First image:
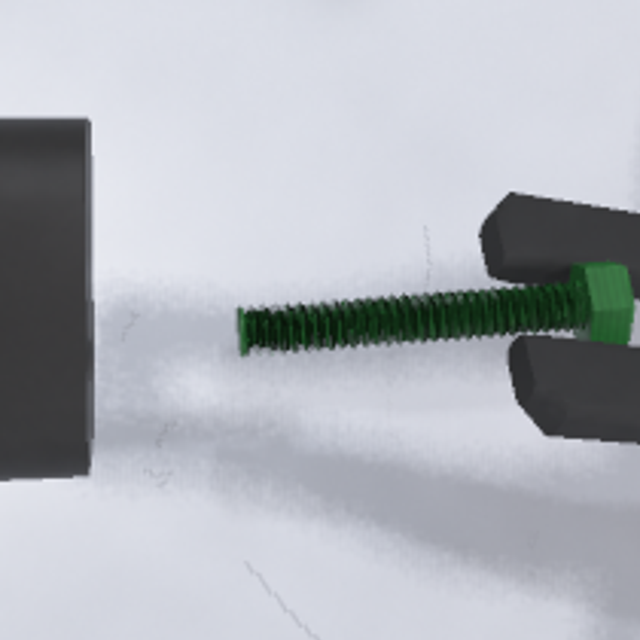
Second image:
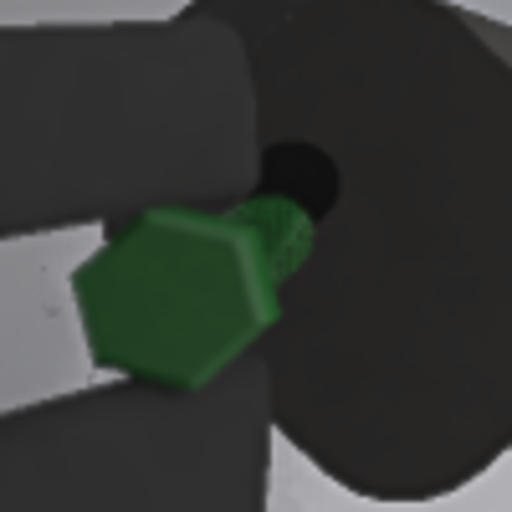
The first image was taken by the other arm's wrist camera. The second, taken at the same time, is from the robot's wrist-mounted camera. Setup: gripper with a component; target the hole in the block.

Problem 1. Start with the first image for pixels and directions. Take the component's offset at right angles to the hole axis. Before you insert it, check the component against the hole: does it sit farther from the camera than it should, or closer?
Farther
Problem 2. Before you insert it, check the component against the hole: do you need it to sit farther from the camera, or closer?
Closer
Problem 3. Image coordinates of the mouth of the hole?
(91, 365)
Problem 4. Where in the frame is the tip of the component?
(238, 332)
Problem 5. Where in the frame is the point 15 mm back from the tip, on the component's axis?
(437, 316)
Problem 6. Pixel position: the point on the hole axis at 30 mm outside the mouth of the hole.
(499, 352)
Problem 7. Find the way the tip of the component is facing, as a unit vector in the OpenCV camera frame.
[-0.97, 0.06, -0.22]
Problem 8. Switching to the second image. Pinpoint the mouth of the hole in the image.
(292, 184)
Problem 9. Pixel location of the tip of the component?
(269, 236)
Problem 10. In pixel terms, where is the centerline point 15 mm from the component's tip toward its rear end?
(224, 264)
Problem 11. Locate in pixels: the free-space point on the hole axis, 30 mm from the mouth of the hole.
(180, 205)
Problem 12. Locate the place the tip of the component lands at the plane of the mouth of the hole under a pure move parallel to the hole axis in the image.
(302, 226)
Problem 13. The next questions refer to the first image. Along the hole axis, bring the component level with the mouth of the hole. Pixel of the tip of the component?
(91, 336)
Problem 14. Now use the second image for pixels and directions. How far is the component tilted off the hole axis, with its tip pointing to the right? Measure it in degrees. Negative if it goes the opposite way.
-2
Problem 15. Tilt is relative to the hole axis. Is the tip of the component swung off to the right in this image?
No.
